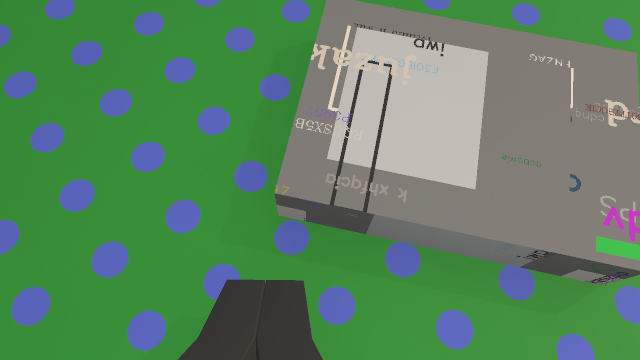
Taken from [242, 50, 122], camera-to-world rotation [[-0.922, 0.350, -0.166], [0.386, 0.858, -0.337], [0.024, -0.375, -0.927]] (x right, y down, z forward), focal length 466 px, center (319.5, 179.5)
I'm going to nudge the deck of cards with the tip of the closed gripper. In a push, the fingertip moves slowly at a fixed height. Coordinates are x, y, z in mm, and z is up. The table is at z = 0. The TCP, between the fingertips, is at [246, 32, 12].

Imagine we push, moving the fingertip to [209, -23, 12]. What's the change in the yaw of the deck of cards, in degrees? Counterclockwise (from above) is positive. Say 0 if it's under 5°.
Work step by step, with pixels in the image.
The push goes from [265, 296] to [319, 61].
In the image, it goes mostly up.
The center of mass is at [458, 133]. Projected to the push's height, it's at [462, 128].
The push's line passes left of the center of mass.
Pushing up, left of the center of mass, turns it clockwise.
Answer: -40

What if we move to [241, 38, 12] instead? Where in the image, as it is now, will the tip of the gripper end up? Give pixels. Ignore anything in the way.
[293, 314]

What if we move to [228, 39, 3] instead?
[345, 297]
